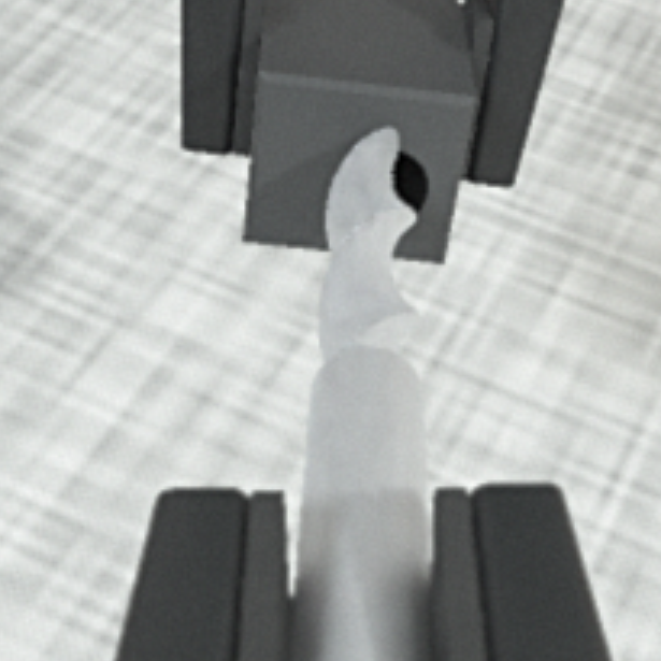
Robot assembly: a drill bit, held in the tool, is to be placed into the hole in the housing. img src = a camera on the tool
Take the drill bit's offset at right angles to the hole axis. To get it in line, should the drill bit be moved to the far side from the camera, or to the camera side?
To the far side from the camera, 4 mm.

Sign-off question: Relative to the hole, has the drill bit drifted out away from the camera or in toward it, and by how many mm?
In toward the camera, 4 mm

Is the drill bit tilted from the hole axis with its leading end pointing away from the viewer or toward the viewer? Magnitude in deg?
away, 5.6°

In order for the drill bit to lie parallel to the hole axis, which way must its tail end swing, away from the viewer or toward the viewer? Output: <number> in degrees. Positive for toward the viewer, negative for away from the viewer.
-5.6

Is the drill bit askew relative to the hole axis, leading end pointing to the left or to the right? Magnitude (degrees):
right, 1.1°

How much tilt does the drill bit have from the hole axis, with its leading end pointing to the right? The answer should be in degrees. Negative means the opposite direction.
+1.1

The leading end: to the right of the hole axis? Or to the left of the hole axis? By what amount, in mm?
left, 2 mm

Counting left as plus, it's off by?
2 mm
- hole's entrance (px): (386, 188)
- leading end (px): (372, 163)
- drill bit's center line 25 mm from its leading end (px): (370, 246)
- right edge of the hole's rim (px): (429, 185)
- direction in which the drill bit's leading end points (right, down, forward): [0.02, -0.55, 0.83]

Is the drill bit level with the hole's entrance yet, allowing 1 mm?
yes
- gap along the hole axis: 1 mm
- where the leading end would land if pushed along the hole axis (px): (372, 161)
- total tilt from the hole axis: 5.7°
